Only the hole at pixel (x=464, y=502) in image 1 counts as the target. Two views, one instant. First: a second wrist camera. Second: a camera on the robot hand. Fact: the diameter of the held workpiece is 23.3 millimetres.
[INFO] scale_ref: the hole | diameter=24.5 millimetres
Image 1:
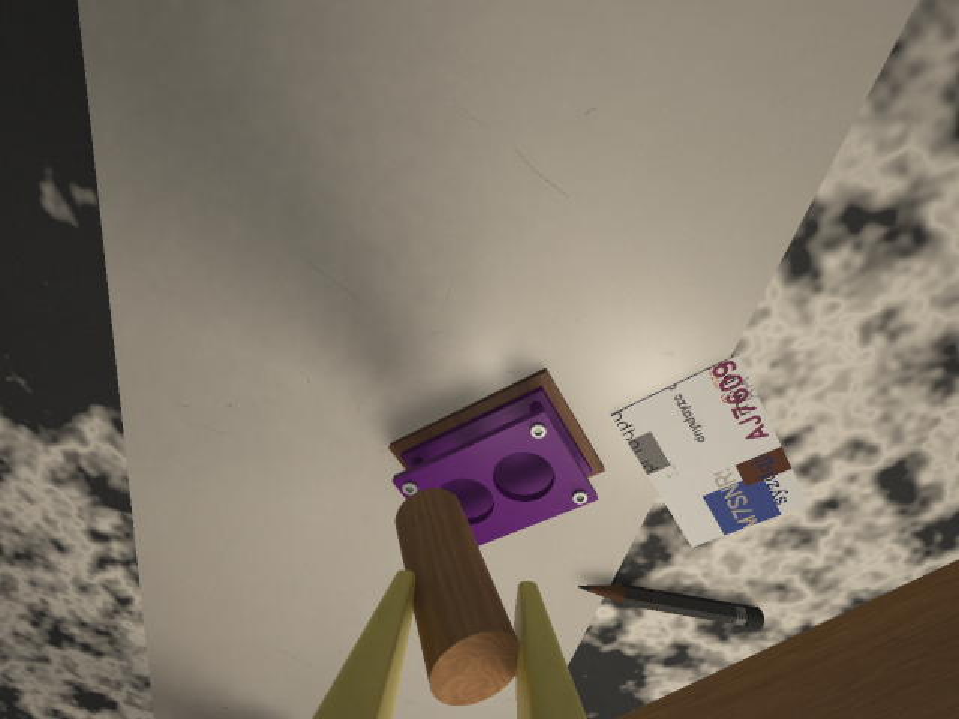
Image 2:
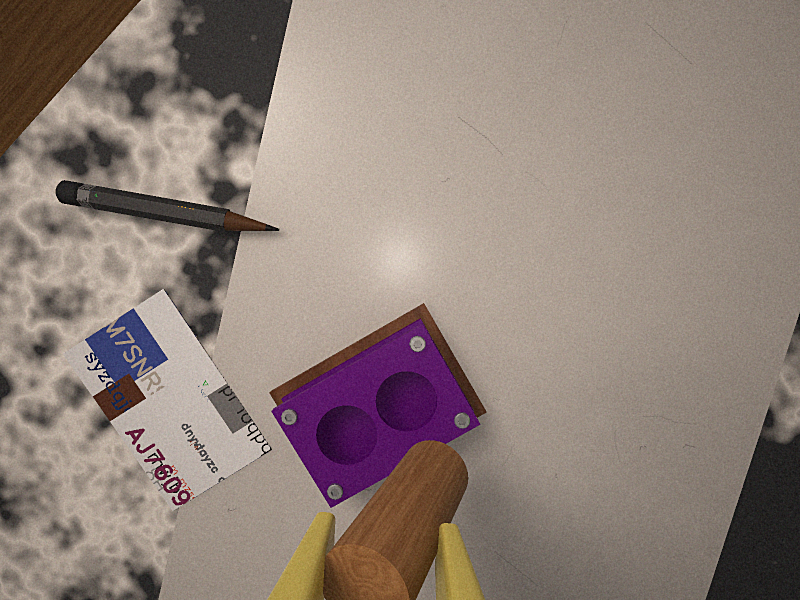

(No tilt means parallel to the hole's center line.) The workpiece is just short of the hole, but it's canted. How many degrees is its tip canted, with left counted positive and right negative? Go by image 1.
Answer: +20°

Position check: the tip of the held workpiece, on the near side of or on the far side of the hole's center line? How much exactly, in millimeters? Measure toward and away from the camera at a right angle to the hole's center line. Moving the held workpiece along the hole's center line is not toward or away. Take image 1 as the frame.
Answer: near side, 15 mm

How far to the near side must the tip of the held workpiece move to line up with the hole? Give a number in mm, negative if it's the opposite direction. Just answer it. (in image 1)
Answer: -15

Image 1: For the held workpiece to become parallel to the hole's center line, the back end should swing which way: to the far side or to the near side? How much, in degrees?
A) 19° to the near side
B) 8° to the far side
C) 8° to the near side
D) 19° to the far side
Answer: B

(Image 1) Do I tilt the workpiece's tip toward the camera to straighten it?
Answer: Yes.
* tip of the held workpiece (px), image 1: (428, 517)
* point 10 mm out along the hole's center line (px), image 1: (462, 520)
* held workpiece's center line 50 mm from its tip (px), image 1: (468, 642)
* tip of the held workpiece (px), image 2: (435, 472)
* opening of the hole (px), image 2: (406, 401)
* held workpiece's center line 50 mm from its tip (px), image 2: (375, 569)
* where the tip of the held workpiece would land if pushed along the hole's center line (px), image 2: (430, 442)
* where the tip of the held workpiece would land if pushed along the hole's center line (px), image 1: (439, 468)
